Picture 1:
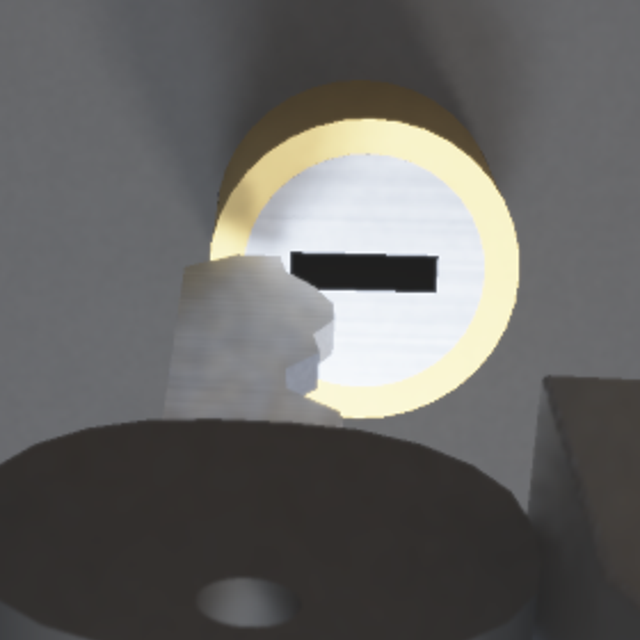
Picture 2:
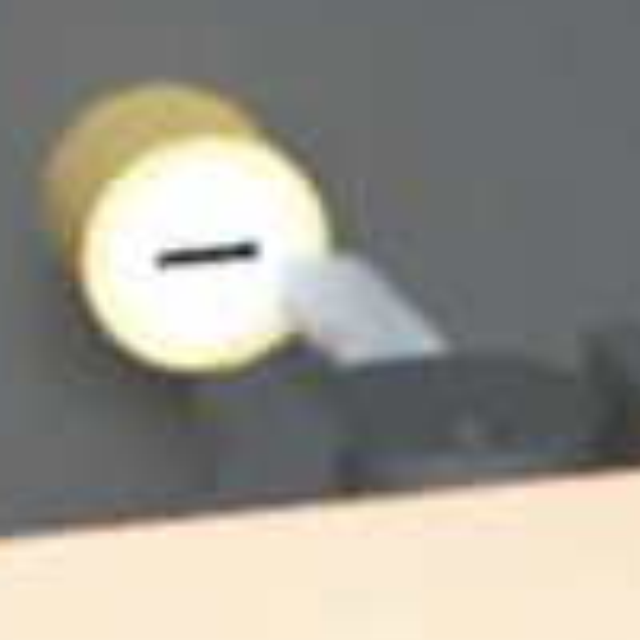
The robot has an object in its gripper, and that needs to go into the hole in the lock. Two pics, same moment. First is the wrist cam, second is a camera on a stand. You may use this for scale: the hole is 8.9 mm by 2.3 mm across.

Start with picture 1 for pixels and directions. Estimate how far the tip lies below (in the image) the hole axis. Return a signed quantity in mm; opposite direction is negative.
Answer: -0.7
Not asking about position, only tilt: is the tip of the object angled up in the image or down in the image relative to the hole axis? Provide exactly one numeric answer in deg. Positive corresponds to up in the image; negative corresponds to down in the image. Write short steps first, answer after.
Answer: Tip at (258, 271)
30 mm back along its center line: (251, 469)
If it were straight, that would be at (248, 441)
The difference has a component of 27.7 px down in the image
At about 20.68 px/mm, that's 27.7 / 20.68 = 1.3 mm
Its back end leans asin(1.3 / 30) = 2° that way, so its tip points up in the image
So: 2
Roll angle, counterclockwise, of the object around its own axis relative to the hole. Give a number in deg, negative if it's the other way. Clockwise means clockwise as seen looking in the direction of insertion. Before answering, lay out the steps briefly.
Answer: Across its tip, its midline runs from (236, 270) to (279, 272)
Matched to the hole, that would run from (236, 270) to (279, 271)
So it's rolled about 1° clockwise
So: -1
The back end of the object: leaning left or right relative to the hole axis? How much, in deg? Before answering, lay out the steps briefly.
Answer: Tip at (258, 271)
30 mm back along its center line: (251, 469)
If it were straight, that would be at (248, 441)
The difference has a component of 4.1 px right
At about 22.04 px/mm, that's 4.1 / 22.04 = 0.2 mm
Its back end leans asin(0.2 / 30) = 0° that way
So: 0 degrees
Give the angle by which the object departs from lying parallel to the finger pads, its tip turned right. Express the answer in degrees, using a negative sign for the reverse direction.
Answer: 0
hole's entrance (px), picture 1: (363, 272)
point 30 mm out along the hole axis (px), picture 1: (385, 438)
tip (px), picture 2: (297, 265)
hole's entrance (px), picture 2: (207, 255)
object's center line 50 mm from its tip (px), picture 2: (489, 469)
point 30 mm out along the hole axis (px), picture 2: (318, 390)
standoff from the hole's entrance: 2.7 mm
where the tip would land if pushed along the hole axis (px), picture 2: (287, 253)
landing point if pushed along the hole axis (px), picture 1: (258, 259)
